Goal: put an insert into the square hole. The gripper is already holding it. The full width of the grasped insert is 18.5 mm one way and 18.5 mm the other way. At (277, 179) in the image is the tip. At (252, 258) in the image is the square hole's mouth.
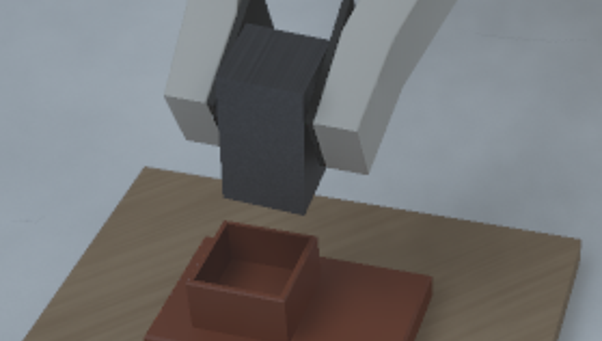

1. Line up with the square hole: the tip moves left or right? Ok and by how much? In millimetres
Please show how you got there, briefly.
Tip at (277, 179), square hole at (252, 258)
Gap along the axis ≈ 19.8 mm
Pushed straight in, it lands at (283, 247)
Its miss has a component of 31.7 px right
Scale that way ≈ 4.4 px/mm
Offset = 31.7 / 4.4 = 7.2 mm
Answer: 7.2 mm left
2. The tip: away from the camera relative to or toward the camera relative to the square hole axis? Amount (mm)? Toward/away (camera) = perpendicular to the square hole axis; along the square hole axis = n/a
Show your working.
Tip at (277, 179), square hole at (252, 258)
Gap along the axis ≈ 19.8 mm
Pushed straight in, it lands at (283, 247)
Its miss has a component of 8.1 px away from the camera
Scale that way ≈ 2.83 px/mm
Offset = 8.1 / 2.83 = 2.9 mm
Answer: 2.9 mm away
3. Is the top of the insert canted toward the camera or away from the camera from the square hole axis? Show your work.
If it were straight, the insert would be seen about 53° from end-on
It's seen about 47° from end-on
Its top leans 53 - 47 = 6° toward the camera, so its tip points away from the camera
Answer: Toward
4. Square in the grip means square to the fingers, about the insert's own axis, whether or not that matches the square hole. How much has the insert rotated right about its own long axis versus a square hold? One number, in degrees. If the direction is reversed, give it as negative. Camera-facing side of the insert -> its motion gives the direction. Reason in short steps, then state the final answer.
Across its tip, its midline runs from (237, 170) to (317, 187)
Square in the fingers, that would run from (237, 170) to (317, 187)
So it's rolled about 0°
Answer: 0
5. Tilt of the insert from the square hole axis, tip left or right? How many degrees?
3 degrees left
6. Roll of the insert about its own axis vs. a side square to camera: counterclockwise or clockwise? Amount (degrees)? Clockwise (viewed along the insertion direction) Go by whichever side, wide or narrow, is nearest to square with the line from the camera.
20 degrees clockwise
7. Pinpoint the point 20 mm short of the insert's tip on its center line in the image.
(275, 109)
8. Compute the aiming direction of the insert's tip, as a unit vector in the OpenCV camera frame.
[-0.05, 0.70, 0.72]
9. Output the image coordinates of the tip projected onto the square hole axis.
(245, 190)
